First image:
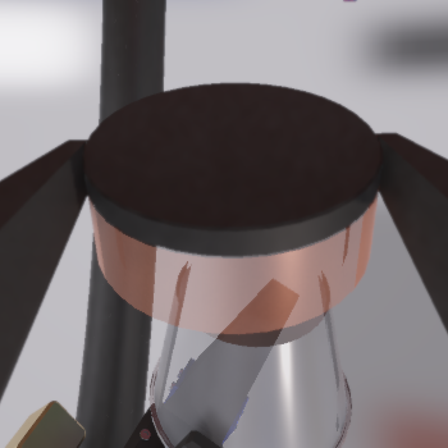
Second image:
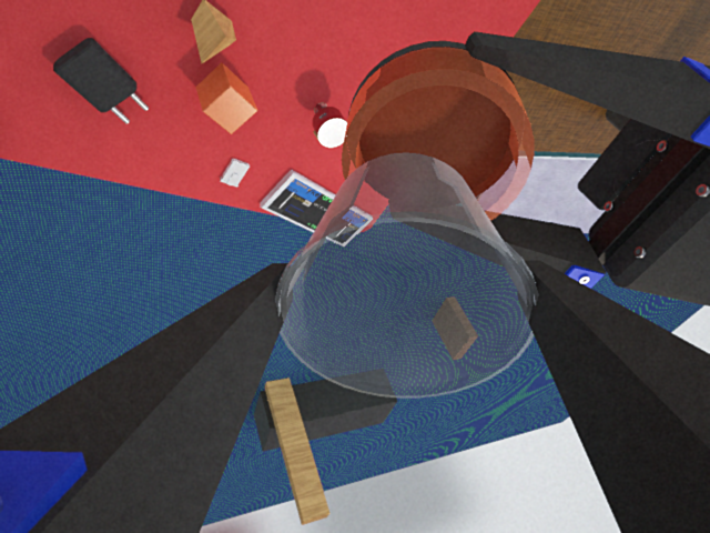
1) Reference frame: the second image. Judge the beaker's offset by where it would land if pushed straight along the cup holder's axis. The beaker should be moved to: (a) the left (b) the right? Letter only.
b
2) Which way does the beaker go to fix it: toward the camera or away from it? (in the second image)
Toward the camera, 0.9 mm.
